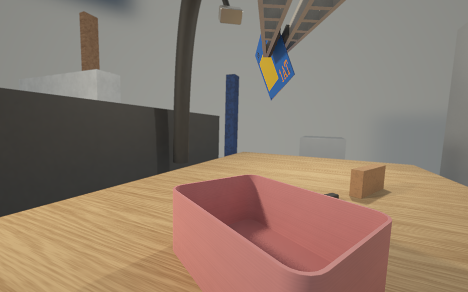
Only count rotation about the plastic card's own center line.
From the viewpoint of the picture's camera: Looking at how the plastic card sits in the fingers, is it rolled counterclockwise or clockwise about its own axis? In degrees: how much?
Counterclockwise, 21°
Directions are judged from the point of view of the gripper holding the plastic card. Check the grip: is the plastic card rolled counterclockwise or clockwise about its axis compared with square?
Counterclockwise
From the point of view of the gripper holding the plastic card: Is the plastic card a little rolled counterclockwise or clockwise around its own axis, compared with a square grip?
Counterclockwise
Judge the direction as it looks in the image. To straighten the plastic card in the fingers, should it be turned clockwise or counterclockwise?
Clockwise
